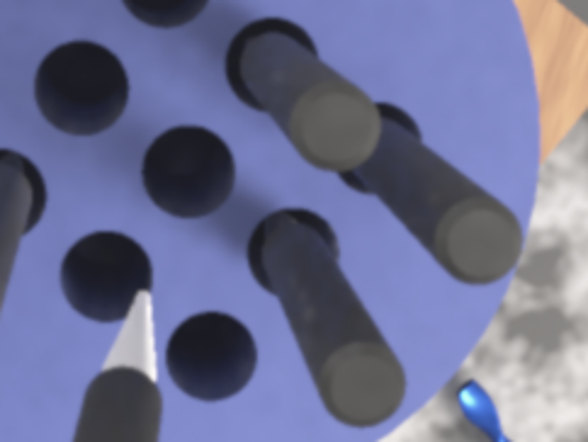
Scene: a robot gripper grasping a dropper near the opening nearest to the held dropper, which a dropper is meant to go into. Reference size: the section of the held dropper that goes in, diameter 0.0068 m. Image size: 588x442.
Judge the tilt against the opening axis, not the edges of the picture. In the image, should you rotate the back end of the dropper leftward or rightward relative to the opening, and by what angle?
Rightward, 3°
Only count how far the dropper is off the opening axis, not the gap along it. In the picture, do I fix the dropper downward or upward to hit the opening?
Fix it upward in the picture.
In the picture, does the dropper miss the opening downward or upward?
It misses downward in the picture.
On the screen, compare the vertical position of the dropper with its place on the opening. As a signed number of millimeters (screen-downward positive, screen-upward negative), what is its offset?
+0.8 mm
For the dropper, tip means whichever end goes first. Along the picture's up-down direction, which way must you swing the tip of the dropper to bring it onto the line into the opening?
Downward
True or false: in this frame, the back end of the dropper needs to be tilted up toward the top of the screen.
True
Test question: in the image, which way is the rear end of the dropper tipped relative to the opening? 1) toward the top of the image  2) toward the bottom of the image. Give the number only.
2
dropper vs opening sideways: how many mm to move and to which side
4.4 mm, left
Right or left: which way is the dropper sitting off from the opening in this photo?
right
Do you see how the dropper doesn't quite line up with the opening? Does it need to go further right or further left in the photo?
It needs to go further left.
